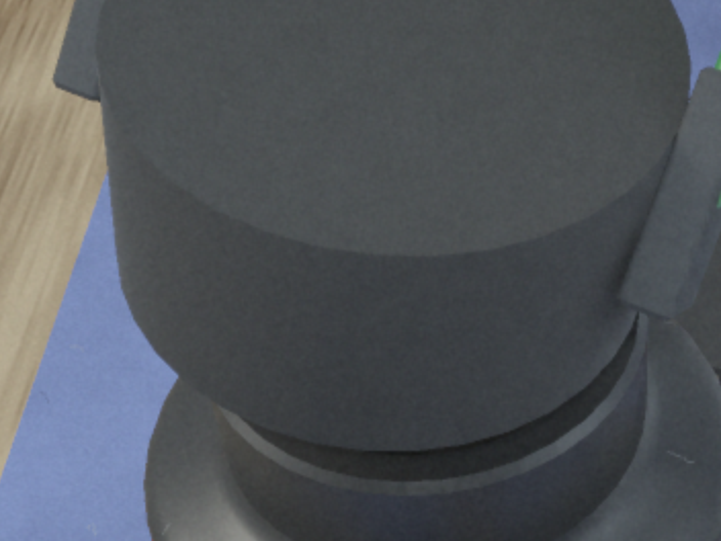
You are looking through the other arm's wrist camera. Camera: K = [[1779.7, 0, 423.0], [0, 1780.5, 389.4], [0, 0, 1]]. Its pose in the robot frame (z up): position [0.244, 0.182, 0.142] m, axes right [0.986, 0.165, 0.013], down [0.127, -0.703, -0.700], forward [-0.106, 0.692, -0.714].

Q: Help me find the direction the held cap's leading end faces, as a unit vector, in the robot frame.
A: [-0.07, 0.09, -0.99]
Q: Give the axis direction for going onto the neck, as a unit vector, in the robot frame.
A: [0.08, 0.06, -0.99]
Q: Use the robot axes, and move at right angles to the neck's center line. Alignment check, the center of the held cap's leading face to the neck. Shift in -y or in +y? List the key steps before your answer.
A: Move right ≈ 2.8 mm, along [0.96, 0.25, 0.10]
Move away from the camera ≈ -2.3 mm, along [-0.26, 0.97, 0.03]
y: 2.8 × 0.25 + -2.3 × 0.97 = -1.5 mm
=> -y
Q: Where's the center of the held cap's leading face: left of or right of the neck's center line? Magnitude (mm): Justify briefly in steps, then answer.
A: Leading end at (382, 242), neck at (422, 314)
Gap along the axis ≈ 7.3 mm
Pushed straight on, it lands at (390, 300)
Its miss has a component of 30.0 px left
Scale that way ≈ 10.89 px/mm
Offset = 30.0 / 10.89 = 2.8 mm
=> 2.8 mm left
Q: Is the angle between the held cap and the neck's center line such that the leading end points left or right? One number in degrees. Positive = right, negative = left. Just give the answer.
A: -8
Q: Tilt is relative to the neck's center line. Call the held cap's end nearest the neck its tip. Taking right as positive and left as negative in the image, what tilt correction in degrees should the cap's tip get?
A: 8°
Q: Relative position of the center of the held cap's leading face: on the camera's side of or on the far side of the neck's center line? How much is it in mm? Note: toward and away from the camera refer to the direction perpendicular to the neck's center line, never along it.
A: 2.3 mm to the far side
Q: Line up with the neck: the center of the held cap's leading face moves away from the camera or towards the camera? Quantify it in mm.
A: 2.3 mm towards
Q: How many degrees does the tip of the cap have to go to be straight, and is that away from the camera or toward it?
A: 4°, toward the camera
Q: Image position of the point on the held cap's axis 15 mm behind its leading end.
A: (390, 117)
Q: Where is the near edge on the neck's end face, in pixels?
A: (444, 479)
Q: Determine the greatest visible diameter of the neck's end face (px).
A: 430
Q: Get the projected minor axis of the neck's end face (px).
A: 307
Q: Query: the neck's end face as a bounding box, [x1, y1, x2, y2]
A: [208, 172, 636, 480]
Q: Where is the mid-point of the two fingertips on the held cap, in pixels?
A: (368, 197)
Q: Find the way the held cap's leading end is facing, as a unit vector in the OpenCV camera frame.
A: [-0.06, 0.63, 0.78]
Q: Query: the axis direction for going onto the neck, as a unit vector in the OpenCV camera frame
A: [0.08, 0.67, 0.74]
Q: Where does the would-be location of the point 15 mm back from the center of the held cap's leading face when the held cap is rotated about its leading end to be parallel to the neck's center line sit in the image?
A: (365, 111)
